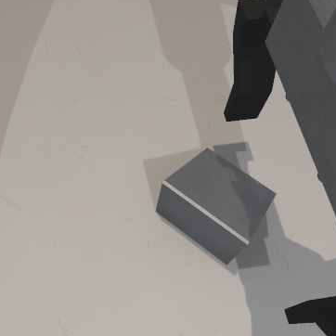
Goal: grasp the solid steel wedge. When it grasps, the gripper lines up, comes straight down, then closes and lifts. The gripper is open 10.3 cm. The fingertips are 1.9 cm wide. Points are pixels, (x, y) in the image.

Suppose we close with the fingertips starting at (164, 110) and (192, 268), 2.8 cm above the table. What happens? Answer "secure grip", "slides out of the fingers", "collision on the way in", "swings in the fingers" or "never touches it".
slides out of the fingers
